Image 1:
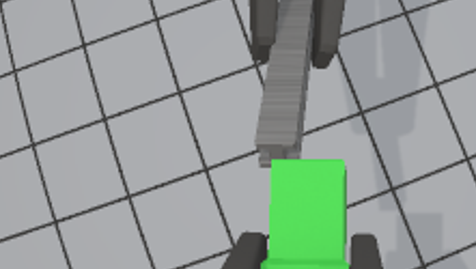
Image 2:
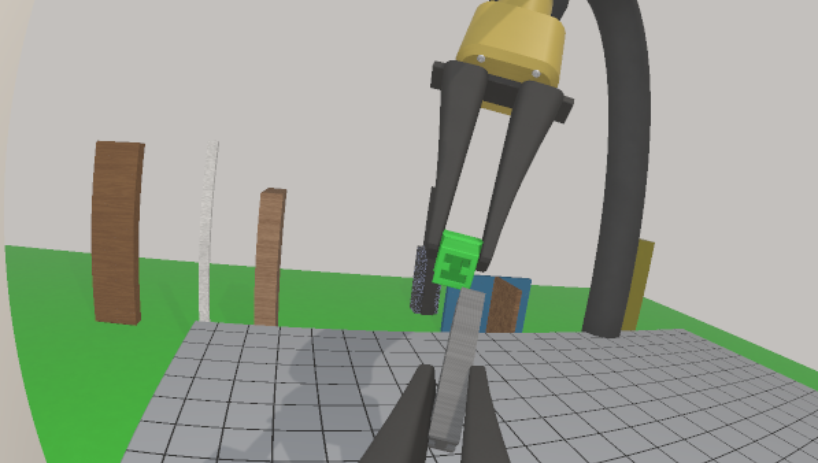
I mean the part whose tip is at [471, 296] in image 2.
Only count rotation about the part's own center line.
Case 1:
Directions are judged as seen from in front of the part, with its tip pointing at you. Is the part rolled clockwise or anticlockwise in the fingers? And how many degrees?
anticlockwise, 15°
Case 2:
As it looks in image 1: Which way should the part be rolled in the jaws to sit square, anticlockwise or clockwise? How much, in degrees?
clockwise, 15°
